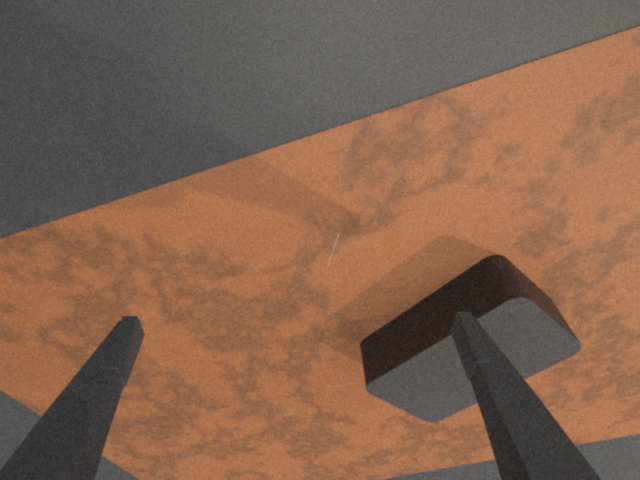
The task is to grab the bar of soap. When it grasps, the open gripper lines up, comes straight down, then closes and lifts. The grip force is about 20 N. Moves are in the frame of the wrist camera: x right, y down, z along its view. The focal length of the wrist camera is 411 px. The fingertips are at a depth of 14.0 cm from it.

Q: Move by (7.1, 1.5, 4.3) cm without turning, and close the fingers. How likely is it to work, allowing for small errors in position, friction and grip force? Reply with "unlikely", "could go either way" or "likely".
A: likely

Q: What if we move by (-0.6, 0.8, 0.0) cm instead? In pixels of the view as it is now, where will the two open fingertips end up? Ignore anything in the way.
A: (123, 349) and (434, 344)

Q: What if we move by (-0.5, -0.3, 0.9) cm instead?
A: (138, 312) and (431, 308)

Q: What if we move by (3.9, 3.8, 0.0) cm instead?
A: (258, 439) and (564, 430)

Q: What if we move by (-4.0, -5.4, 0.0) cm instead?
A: (23, 165) and (338, 167)

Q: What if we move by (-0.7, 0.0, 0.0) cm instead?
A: (120, 325) and (432, 321)

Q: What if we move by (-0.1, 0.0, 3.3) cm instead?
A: (173, 308) and (424, 305)
